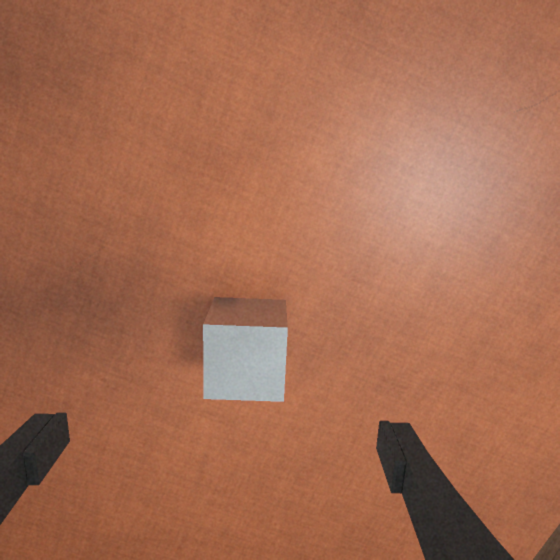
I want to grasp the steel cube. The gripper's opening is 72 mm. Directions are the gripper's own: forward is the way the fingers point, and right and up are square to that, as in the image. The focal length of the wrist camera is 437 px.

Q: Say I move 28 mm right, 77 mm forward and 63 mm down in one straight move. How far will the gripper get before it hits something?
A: All the way

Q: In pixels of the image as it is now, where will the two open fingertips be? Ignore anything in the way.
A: [226, 443] and [387, 447]

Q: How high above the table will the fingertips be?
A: 19 mm

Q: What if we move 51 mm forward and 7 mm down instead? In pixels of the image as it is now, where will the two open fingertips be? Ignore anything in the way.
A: [137, 355] and [343, 360]

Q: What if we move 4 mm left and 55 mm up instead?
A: [18, 183] and [383, 195]

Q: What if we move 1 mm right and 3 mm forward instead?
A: [80, 417] and [378, 425]

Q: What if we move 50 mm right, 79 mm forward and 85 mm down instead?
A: [274, 483] and [428, 486]

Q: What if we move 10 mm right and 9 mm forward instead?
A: [126, 406] and [409, 413]

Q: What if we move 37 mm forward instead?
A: [123, 354] and [350, 360]
